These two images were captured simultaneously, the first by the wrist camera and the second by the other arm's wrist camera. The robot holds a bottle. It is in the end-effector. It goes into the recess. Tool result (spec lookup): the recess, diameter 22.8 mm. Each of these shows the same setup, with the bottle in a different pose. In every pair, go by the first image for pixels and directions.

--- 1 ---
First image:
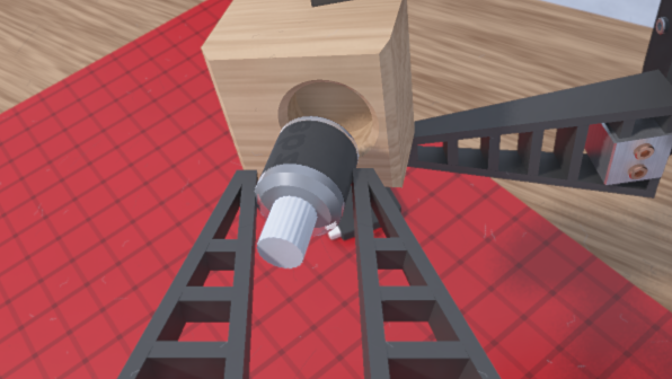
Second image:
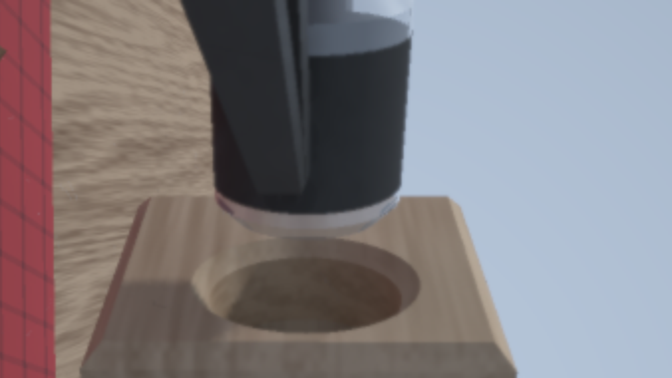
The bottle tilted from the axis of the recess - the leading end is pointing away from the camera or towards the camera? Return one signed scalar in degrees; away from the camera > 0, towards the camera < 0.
0
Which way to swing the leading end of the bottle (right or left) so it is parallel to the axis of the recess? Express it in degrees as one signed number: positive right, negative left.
0
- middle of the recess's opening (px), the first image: x=327, y=123
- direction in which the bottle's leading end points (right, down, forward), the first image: [0.28, -0.73, 0.62]

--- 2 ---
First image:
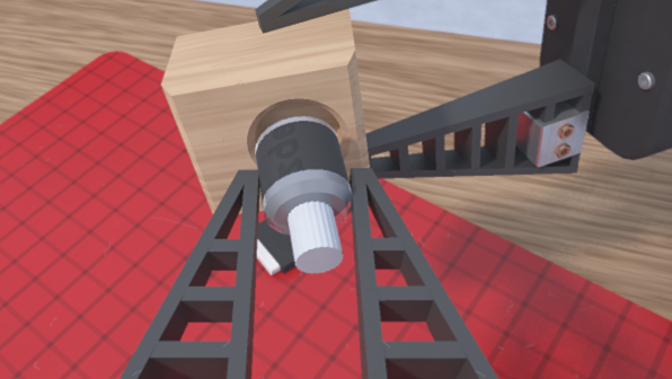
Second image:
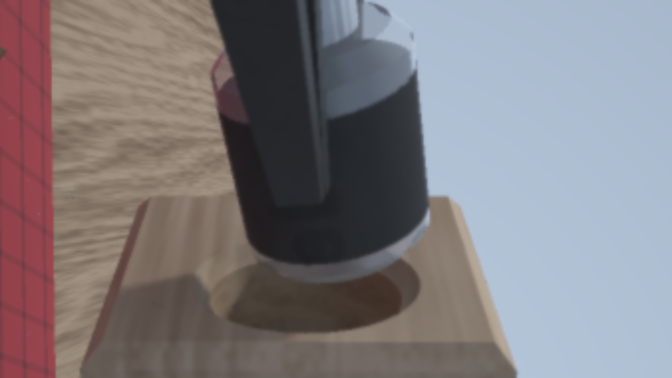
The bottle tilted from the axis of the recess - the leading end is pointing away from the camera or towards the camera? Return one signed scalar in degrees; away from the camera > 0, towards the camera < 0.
-9
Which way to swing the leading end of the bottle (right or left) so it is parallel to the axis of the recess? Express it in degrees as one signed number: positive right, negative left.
9
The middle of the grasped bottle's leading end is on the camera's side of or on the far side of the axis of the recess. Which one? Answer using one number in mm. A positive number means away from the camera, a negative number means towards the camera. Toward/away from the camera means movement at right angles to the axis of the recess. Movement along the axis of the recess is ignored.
-3.9
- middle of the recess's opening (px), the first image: x=298, y=143
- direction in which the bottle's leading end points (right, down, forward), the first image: [-0.12, -0.80, 0.59]
